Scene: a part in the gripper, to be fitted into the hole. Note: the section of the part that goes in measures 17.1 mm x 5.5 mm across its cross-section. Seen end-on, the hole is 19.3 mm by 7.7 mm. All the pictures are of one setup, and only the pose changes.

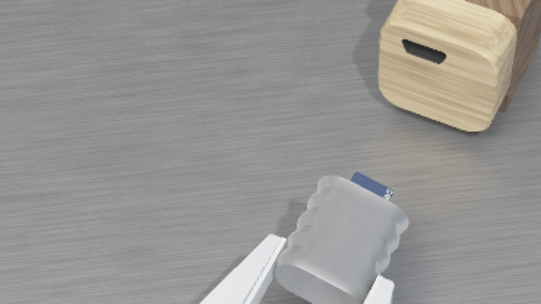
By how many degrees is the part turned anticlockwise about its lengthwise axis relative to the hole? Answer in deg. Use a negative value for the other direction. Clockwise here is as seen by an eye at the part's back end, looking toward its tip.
-14
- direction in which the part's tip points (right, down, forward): [0.42, -0.78, 0.46]

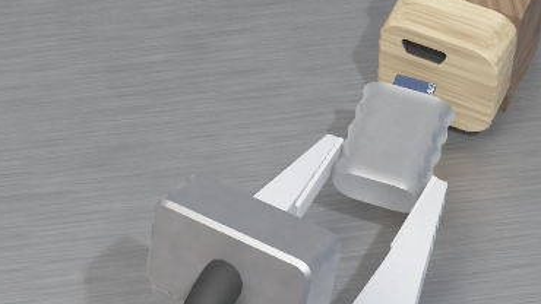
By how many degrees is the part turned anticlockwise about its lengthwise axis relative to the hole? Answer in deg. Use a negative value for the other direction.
-1
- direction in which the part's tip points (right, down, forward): [0.33, -0.86, 0.38]

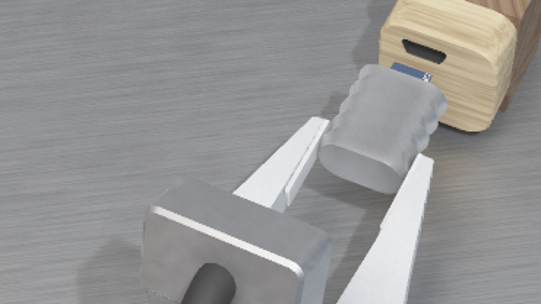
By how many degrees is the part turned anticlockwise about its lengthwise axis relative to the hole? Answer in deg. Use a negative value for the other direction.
0
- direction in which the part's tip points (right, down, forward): [0.43, -0.78, 0.46]

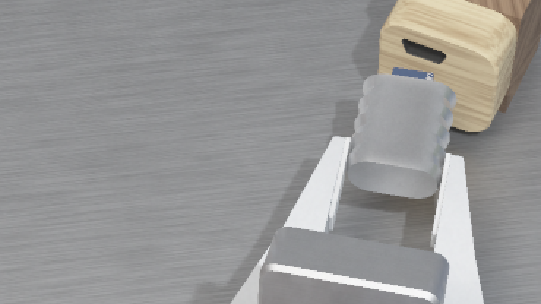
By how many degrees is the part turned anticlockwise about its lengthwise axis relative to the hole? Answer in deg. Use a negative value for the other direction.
-1
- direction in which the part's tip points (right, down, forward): [0.20, -0.85, 0.49]

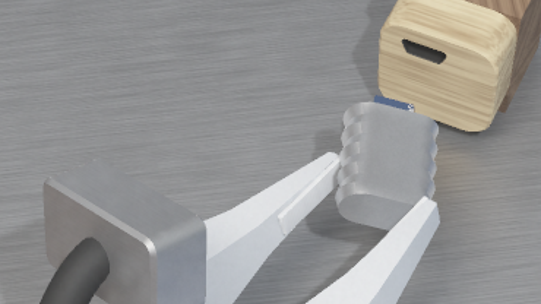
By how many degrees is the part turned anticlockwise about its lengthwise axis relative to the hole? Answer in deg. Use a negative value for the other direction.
-17
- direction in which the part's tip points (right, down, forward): [0.10, -0.85, 0.51]

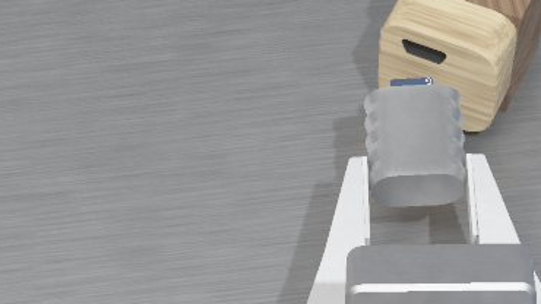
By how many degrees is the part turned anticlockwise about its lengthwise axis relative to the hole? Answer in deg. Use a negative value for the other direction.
3
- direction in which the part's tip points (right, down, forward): [0.00, -0.85, 0.53]
